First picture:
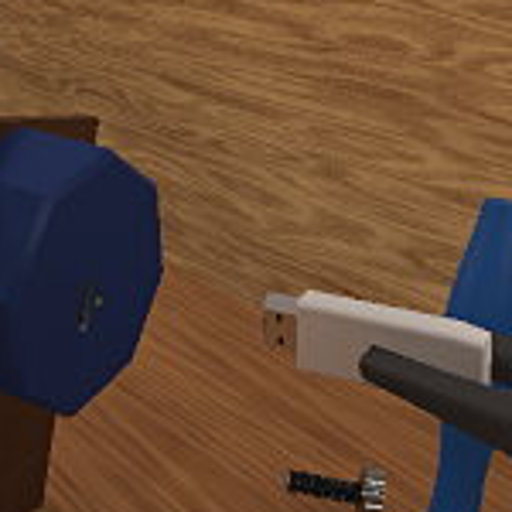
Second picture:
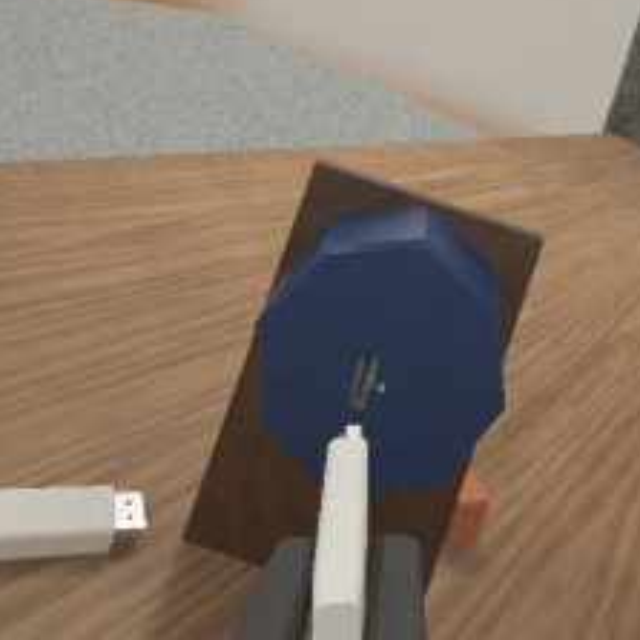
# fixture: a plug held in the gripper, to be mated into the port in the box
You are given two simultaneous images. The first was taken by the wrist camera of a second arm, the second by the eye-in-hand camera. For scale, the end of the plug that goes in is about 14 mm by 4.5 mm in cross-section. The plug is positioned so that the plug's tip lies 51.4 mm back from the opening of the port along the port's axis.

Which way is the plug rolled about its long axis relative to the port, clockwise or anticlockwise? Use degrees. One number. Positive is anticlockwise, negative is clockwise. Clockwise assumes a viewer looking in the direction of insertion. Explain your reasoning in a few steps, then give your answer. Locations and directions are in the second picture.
Across its tip, its midline runs from (338, 460) to (360, 458)
Matched to the port, that would run from (339, 456) to (359, 462)
So it's rolled about 19° anticlockwise
Answer: 19
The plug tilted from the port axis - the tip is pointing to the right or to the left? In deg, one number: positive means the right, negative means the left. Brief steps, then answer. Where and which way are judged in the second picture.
Tip at (349, 459)
30 mm back along its center line: (342, 561)
If it were straight, that would be at (325, 568)
The difference has a component of 15.1 px to the right
At about 5.75 px/mm, that's 15.1 / 5.75 = 2.6 mm
Its tail end leans asin(2.6 / 30) = 5° that way, so its tip points to the left
Answer: -5
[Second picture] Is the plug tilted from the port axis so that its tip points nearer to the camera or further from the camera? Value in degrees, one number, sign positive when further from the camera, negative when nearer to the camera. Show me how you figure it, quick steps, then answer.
If it were straight, the plug would be seen about 32° from end-on
It's seen about 29° from end-on
Its tail end leans 32 - 29 = 3° nearer to the camera, so its tip points further from the camera
Answer: 3
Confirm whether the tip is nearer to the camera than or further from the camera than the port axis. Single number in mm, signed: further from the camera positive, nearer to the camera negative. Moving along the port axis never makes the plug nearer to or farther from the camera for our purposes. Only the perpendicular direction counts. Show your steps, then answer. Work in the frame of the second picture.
The second picture: tip at (349, 459), port at (363, 381)
The first picture: tip at (266, 321), port at (86, 304)
Let g be the gap along the axis, d the offset away from the second picture's camera, and s the offset to the right in the second picture
s ≈ 0.9 mm
In the second picture it looks 14.6 mm out along the axis: 0.47 g + 0.89 d = 14.6
In the first picture it looks 42.3 mm out along the axis: 0.86 g + 0.21 d + 0.47 s = 42.3
Solving: g = 51.3 mm, d = -10.7 mm
Answer: -10.7
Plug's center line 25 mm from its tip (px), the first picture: (369, 344)
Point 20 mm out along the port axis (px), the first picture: (150, 325)
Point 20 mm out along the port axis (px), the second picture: (353, 422)
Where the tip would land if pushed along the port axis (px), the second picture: (374, 344)
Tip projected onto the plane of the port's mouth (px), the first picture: (91, 265)
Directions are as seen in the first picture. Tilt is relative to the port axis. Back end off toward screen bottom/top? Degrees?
Toward screen top, 5°
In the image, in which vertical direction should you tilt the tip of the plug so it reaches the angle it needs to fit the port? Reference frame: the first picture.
Up
